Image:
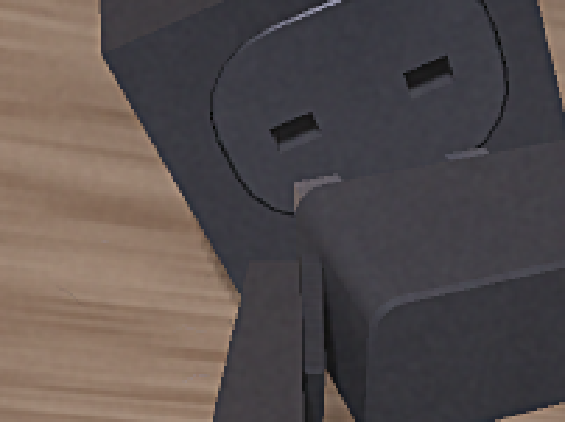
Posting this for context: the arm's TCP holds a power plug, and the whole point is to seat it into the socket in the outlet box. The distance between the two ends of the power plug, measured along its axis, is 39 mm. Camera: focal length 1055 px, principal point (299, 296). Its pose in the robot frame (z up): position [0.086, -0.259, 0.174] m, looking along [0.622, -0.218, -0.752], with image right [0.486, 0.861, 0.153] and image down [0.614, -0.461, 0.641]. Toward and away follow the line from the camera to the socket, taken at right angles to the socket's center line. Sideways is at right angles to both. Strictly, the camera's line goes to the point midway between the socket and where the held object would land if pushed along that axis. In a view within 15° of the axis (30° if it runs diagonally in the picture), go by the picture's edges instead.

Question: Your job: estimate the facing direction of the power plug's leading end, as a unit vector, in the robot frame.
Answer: [-0.04, -0.18, -0.98]
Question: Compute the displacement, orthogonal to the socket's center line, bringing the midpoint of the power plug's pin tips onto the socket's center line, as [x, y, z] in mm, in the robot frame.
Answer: [1.0, -0.1, 0.0]
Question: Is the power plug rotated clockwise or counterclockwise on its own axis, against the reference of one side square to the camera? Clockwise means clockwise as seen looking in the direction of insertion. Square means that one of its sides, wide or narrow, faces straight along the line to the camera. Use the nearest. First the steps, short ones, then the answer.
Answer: Across its leading end, its midline runs from (292, 193) to (481, 158)
Square to the camera, that would run from (310, 240) to (470, 108)
So it's rolled about 35° clockwise
Answer: clockwise
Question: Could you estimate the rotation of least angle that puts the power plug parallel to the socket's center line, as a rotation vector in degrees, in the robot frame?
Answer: [11, -2, 0]
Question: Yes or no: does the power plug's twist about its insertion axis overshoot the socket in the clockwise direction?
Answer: Yes
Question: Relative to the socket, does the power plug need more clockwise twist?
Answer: No.
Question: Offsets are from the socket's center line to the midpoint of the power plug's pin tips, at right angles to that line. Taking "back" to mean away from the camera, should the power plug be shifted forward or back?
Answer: back
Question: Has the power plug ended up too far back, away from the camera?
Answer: No
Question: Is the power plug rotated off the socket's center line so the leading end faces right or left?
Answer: left
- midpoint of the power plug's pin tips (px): (389, 175)
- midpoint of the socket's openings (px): (362, 105)
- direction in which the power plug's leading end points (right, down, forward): [-0.33, -0.57, 0.75]
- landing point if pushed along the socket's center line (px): (359, 99)
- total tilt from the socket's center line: 11 degrees
